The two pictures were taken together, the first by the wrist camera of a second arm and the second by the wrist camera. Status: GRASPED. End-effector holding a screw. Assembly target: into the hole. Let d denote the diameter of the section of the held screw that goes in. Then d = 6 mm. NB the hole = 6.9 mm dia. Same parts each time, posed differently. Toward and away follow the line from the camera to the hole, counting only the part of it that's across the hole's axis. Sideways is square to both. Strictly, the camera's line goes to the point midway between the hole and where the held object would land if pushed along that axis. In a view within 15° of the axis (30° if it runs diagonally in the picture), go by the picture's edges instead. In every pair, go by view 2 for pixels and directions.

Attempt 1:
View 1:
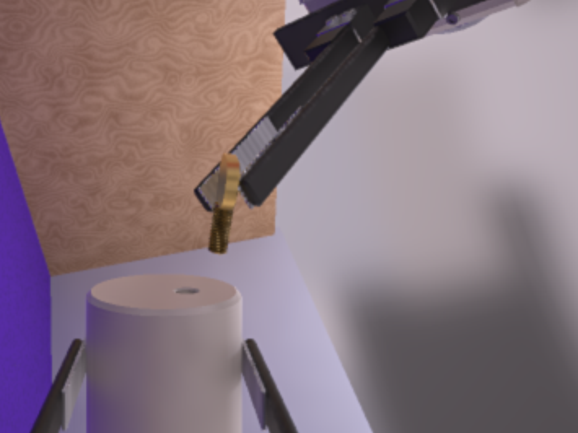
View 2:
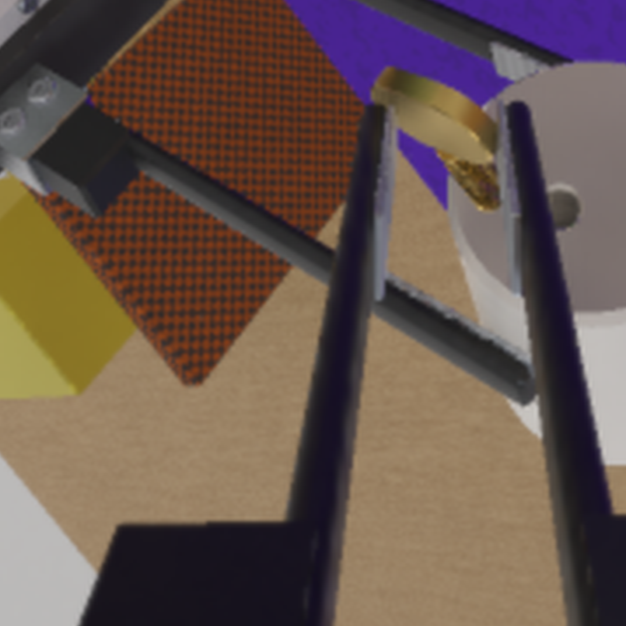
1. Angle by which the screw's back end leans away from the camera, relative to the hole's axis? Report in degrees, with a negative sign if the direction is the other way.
2
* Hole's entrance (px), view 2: (558, 207)
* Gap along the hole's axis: 13 mm

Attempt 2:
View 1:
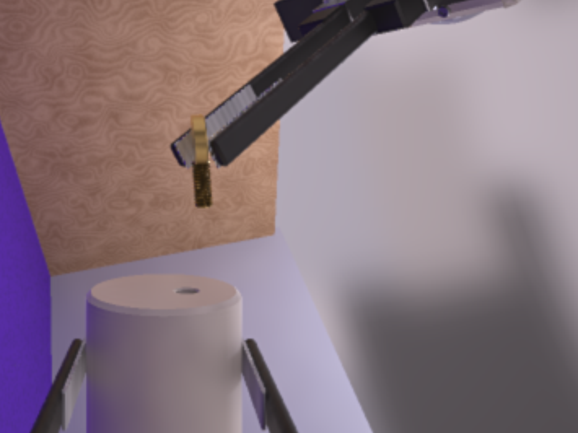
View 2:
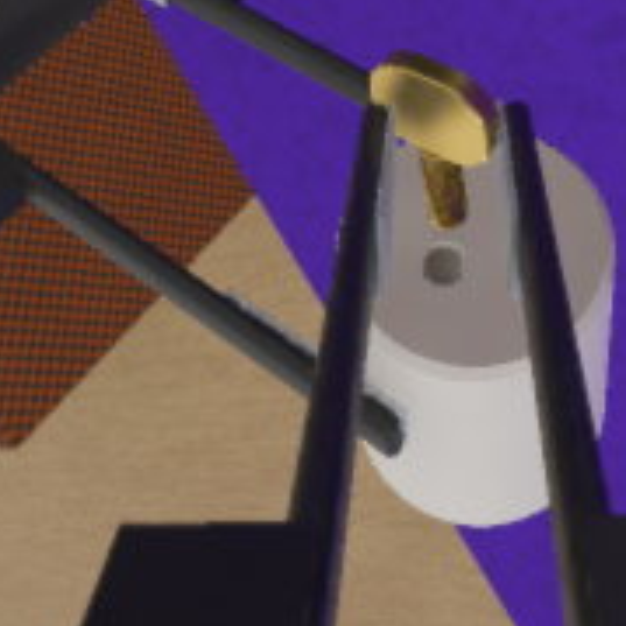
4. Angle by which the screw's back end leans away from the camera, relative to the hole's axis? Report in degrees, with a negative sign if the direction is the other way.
8
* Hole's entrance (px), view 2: (443, 263)
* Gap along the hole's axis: 25 mm

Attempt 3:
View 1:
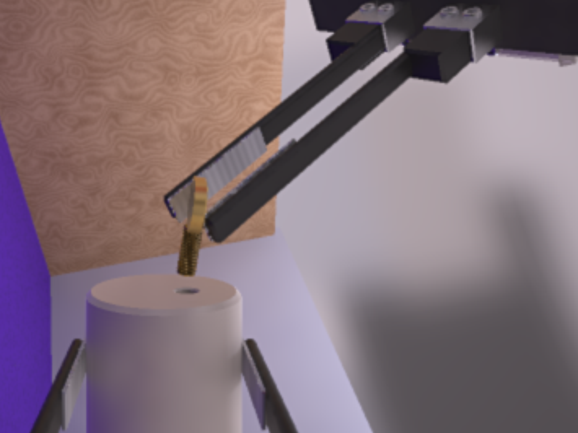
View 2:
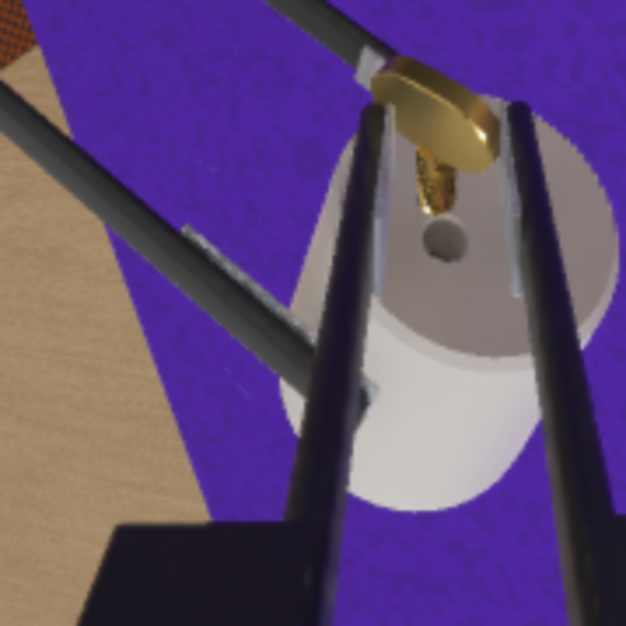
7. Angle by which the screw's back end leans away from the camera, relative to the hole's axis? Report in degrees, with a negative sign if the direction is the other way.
-6
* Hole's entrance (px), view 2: (446, 237)
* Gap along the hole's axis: 6 mm

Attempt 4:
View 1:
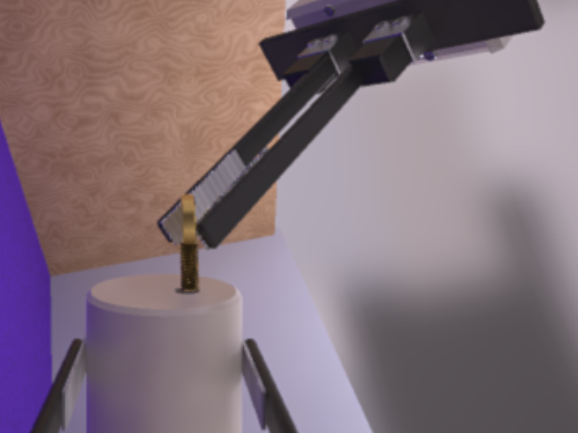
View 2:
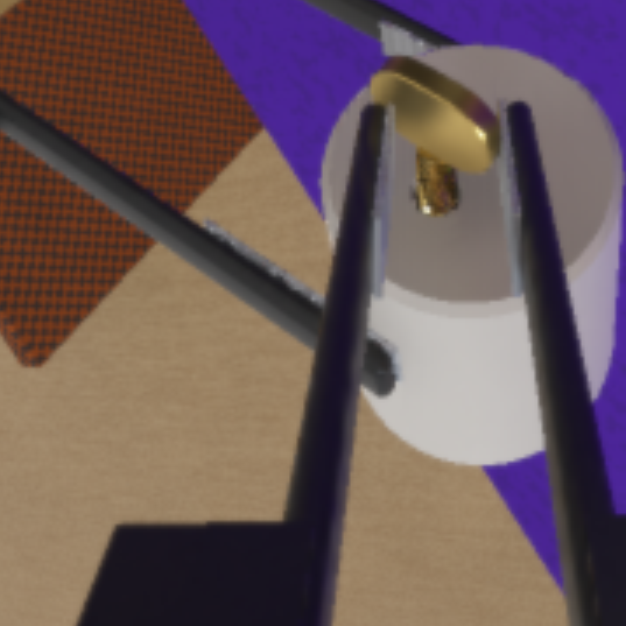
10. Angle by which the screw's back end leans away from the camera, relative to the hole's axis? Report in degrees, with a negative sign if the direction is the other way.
0
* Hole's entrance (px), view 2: (437, 191)
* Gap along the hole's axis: 0 mm

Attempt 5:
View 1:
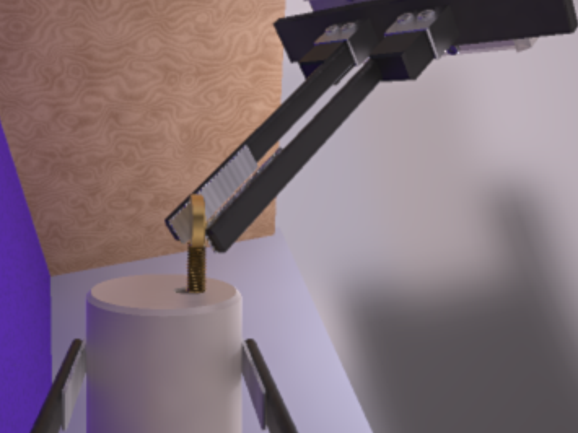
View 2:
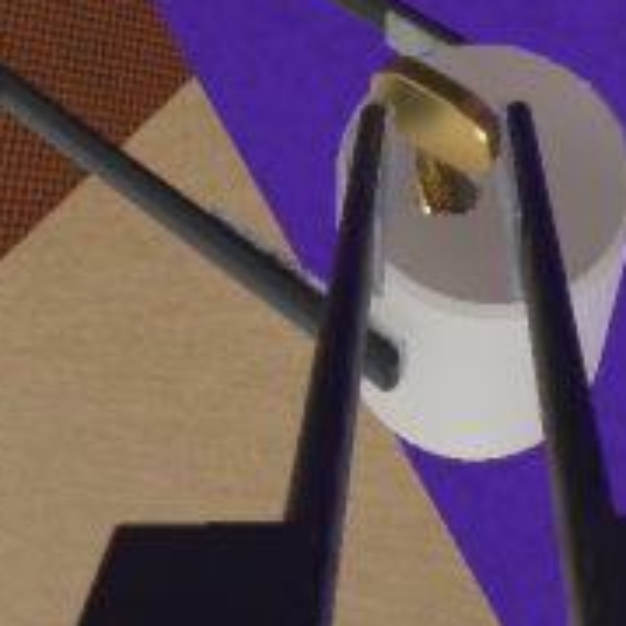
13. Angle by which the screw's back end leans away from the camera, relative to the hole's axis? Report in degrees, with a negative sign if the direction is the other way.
1
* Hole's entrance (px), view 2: (455, 190)
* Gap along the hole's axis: 0 mm

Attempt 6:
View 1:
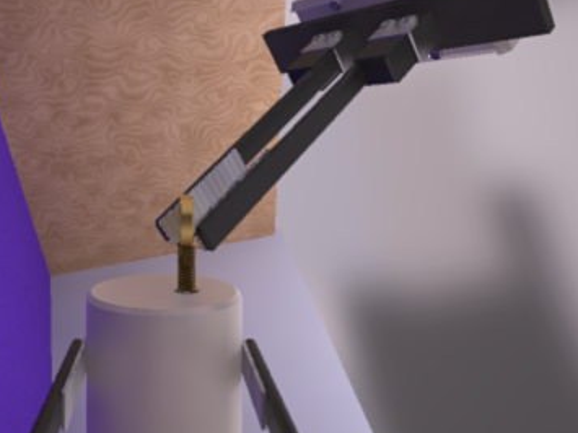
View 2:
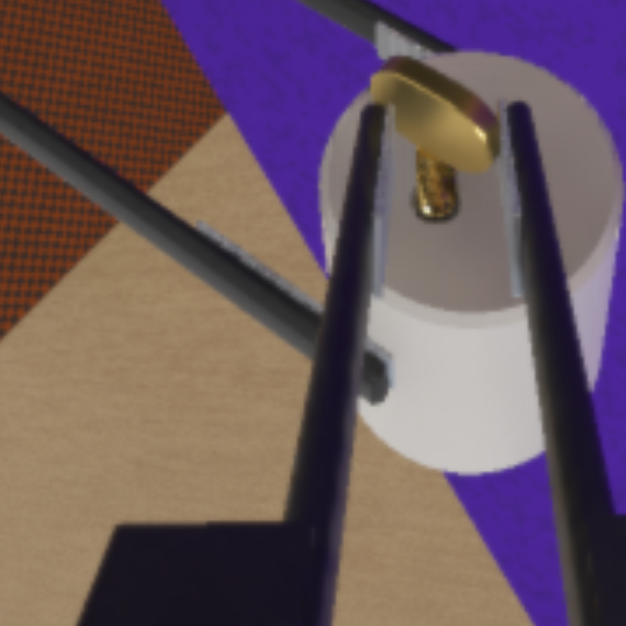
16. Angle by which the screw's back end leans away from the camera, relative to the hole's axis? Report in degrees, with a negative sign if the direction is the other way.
0
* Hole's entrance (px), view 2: (436, 199)
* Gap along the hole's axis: 0 mm
